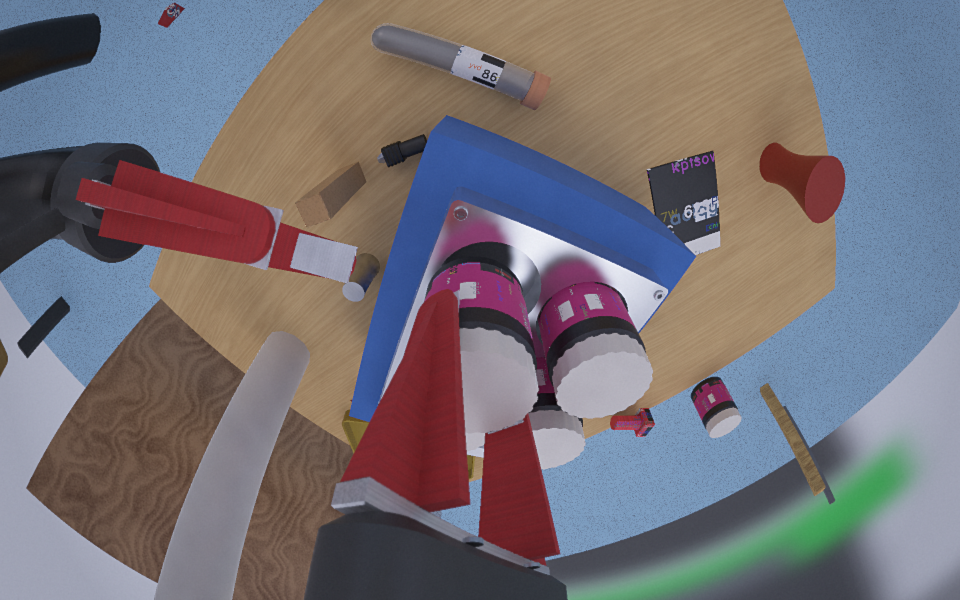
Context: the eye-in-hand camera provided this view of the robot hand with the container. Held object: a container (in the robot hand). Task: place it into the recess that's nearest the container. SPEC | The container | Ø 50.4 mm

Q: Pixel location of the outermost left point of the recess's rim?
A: (435, 290)

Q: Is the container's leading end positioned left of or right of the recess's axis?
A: Left

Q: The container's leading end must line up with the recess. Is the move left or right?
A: Right

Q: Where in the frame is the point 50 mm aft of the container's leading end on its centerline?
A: (474, 366)

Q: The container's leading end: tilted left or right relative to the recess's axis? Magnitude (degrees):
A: 0°

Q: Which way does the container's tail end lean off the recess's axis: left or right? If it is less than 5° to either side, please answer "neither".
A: neither

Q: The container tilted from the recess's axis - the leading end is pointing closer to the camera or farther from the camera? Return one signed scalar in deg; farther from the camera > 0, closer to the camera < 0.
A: 1

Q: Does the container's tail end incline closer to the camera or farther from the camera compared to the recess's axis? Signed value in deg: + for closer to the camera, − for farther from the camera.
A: 1

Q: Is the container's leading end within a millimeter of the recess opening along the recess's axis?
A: Yes

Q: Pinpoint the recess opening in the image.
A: (488, 289)

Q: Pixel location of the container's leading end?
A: (474, 297)

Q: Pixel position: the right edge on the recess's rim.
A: (541, 289)

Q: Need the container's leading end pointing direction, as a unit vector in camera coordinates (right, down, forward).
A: [-0.01, -0.56, 0.83]

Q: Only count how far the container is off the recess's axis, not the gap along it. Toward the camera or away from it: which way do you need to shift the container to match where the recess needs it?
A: Toward

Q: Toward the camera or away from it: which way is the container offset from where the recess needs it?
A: Away

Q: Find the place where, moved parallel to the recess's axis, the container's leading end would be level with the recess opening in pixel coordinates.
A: (474, 297)

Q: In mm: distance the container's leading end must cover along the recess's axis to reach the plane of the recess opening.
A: 0.7 mm

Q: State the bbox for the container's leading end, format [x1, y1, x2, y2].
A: [430, 258, 519, 332]
